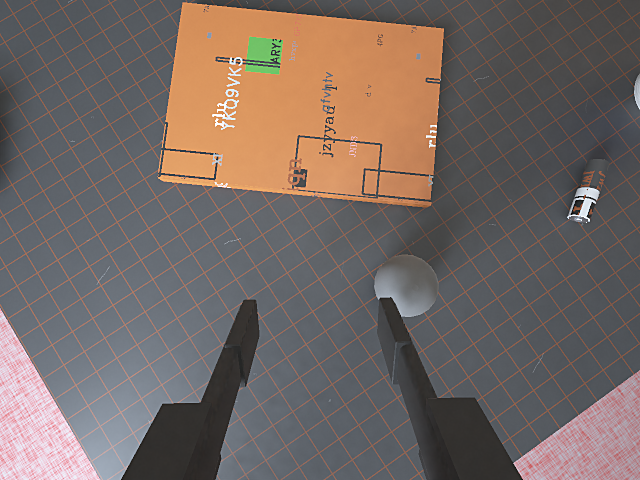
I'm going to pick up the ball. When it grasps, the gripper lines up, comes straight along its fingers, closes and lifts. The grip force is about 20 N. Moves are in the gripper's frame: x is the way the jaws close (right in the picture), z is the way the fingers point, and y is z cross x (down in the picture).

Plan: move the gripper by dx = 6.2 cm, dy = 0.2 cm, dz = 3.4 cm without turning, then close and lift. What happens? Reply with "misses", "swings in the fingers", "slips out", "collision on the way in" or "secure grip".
secure grip

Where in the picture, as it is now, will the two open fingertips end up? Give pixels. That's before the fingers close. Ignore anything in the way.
[352, 291] and [453, 289]

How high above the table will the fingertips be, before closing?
2.5 cm

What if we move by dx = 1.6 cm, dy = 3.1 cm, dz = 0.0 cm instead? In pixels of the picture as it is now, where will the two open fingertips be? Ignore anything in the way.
[287, 357] and [400, 355]
